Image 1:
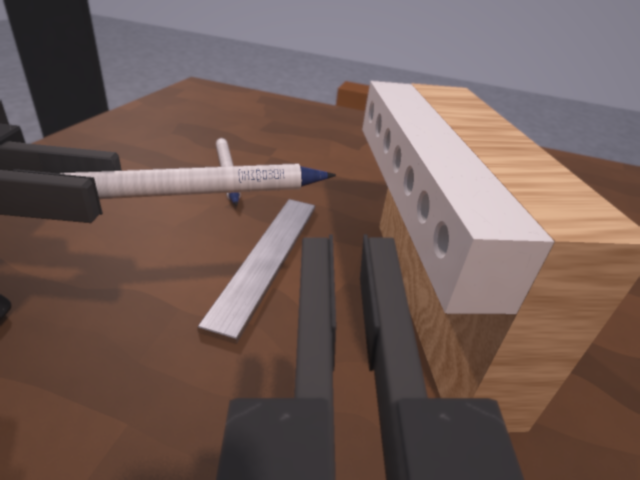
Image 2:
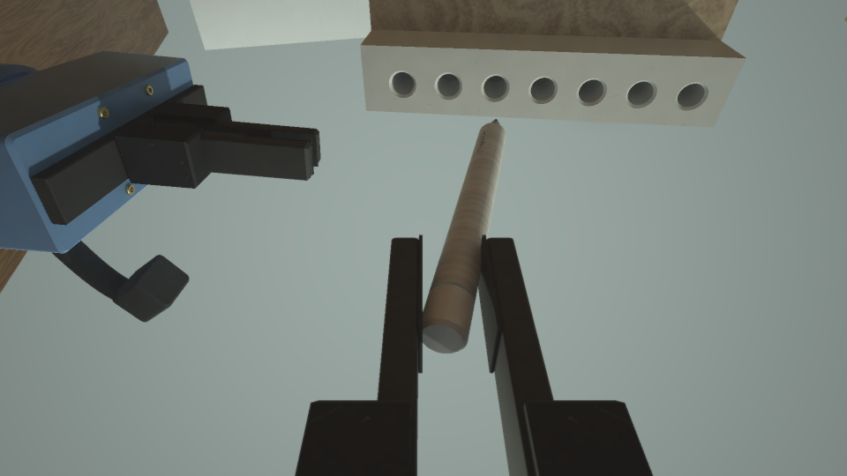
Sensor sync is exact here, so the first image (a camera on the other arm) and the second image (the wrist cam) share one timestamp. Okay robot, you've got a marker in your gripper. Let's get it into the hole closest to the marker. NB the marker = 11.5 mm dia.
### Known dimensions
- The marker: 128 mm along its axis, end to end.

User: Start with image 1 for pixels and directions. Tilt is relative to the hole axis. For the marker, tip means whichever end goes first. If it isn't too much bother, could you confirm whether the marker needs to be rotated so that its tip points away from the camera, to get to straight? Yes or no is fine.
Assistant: No
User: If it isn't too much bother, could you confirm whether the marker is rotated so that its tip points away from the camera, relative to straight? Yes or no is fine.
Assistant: Yes
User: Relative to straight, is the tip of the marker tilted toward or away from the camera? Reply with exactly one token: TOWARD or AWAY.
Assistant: AWAY
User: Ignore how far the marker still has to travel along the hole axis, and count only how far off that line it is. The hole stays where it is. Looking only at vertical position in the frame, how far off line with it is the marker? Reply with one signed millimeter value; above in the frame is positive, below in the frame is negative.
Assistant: +1 mm
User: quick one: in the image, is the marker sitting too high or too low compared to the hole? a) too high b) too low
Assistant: a
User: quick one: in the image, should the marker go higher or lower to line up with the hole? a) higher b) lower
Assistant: b
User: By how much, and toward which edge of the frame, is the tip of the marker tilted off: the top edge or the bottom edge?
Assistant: 5° toward the top edge
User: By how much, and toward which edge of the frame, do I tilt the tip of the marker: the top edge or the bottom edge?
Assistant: 5° toward the bottom edge
